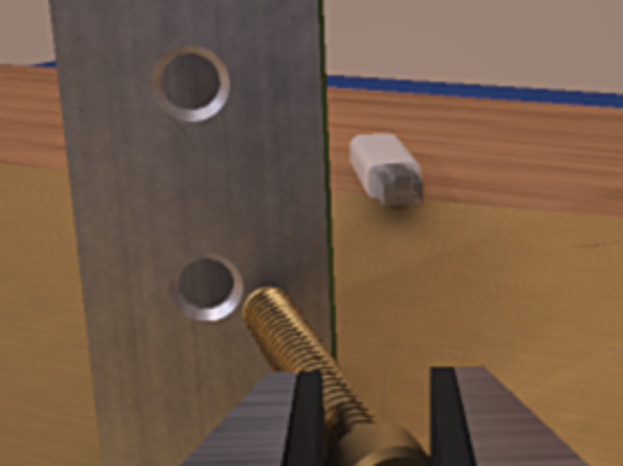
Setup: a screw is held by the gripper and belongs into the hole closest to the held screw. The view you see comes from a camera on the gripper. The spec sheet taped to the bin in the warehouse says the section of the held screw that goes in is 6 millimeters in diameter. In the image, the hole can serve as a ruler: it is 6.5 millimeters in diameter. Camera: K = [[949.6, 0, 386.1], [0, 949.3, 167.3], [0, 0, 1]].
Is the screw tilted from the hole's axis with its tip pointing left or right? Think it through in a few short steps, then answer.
Tip at x=266, y=308
30 mm back along its center line: x=357, y=450
If it were straight, that would be at x=268, y=449
The difference has a component of 89.7 px right
At about 11.5 px/mm, that's 89.7 / 11.5 = 7.8 mm
Its back end leans asin(7.8 / 30) = 15° that way, so its tip points left
Final answer: left
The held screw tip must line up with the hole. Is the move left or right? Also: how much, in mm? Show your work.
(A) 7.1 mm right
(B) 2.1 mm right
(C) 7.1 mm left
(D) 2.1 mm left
Tip at x=266, y=308, hole at x=206, y=287
Gap along the axis ≈ 2.7 mm
Pushed straight in, it lands at x=266, y=299
Its miss has a component of 61.1 px right
Scale that way ≈ 8.58 px/mm
Offset = 61.1 / 8.58 = 7.1 mm
Final answer: C
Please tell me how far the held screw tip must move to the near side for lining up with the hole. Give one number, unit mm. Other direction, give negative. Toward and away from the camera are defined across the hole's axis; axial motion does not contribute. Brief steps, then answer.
Tip at x=266, y=308, hole at x=206, y=287
Gap along the axis ≈ 2.7 mm
Pushed straight in, it lands at x=266, y=299
Its miss has a component of 10.0 px to the far side
Scale that way ≈ 7.91 px/mm
Offset = 10.0 / 7.91 = 1.3 mm
Final answer: 1.3
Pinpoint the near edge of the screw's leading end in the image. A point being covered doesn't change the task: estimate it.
x=268, y=285
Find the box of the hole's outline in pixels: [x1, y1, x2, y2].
[177, 261, 233, 312]
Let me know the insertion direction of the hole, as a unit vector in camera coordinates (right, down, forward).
[-0.13, -0.26, 0.96]
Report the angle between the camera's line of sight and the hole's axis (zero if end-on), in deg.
22°
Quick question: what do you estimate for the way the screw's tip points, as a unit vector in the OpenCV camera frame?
[-0.38, -0.28, 0.88]
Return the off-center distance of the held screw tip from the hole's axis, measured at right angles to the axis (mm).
7.2 mm
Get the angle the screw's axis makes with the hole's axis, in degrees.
15°
